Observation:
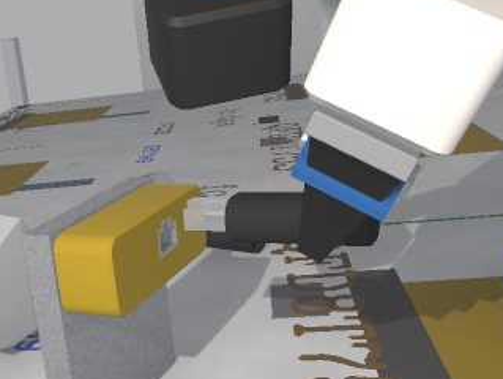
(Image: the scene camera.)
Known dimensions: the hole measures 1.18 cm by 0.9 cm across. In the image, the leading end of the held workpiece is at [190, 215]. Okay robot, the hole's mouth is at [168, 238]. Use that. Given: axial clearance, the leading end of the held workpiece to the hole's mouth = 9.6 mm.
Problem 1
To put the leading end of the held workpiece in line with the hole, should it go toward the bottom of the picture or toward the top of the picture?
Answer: Down
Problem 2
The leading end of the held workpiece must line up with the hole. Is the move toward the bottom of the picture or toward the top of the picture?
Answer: Down
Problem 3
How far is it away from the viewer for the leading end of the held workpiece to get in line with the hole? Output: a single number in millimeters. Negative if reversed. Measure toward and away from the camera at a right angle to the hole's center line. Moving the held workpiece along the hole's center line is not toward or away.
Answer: 3.5
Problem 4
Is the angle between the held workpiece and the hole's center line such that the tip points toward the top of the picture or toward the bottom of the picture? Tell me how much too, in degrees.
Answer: 0 degrees
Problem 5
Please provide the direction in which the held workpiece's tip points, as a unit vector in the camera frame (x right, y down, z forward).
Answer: [-0.87, -0.03, 0.50]
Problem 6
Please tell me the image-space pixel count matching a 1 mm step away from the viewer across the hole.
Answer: 1.3
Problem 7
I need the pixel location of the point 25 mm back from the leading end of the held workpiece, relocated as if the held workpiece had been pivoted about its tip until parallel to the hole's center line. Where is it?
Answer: [265, 217]
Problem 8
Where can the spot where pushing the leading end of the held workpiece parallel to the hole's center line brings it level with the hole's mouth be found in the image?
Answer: [164, 215]
